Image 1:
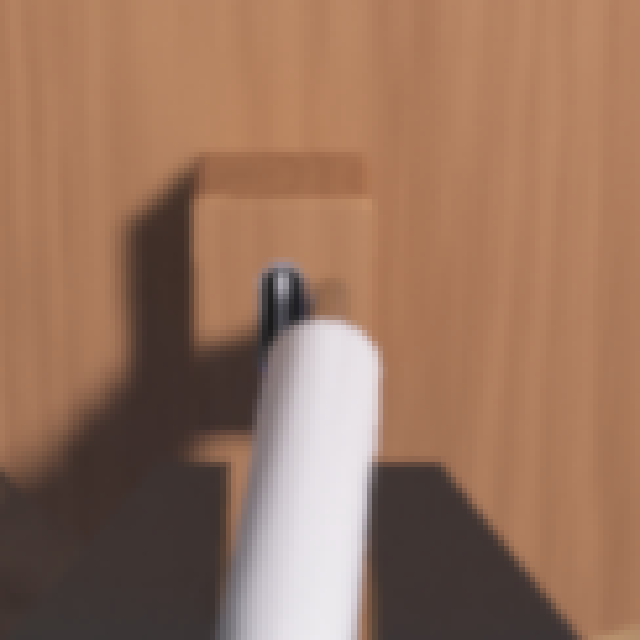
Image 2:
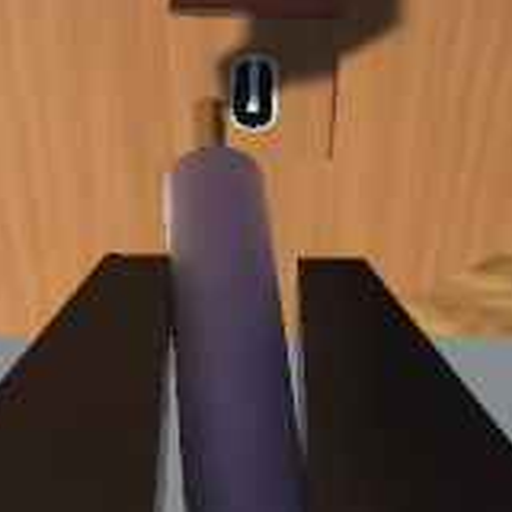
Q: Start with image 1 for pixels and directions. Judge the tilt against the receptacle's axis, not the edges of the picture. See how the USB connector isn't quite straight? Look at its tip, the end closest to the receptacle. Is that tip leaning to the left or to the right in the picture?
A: Right
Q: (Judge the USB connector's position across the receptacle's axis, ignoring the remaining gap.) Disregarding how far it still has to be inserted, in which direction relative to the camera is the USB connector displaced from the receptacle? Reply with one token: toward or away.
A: toward
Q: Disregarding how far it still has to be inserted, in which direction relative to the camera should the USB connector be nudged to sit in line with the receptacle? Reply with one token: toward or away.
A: away
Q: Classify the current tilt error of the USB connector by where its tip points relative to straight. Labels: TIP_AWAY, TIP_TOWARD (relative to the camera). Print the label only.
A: TIP_TOWARD
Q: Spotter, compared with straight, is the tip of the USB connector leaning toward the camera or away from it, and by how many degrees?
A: Toward the camera, 10°
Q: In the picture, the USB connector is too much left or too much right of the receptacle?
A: Too much right
